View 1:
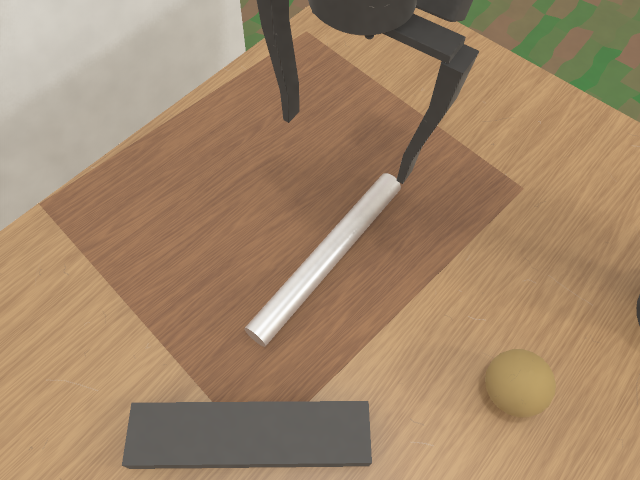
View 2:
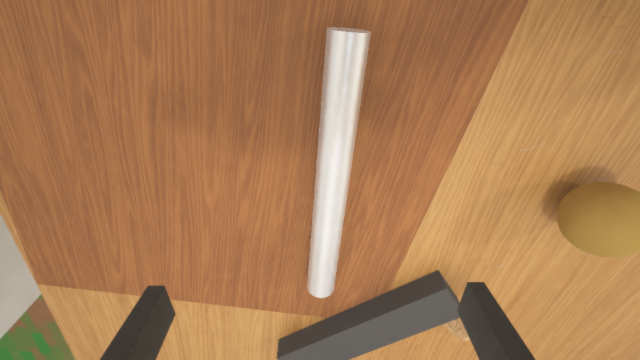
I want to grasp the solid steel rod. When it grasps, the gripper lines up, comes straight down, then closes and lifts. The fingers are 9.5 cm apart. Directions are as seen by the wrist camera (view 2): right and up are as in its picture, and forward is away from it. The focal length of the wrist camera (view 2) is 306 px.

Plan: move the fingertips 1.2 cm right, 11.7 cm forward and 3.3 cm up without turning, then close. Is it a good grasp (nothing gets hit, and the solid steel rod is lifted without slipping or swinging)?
Yes.
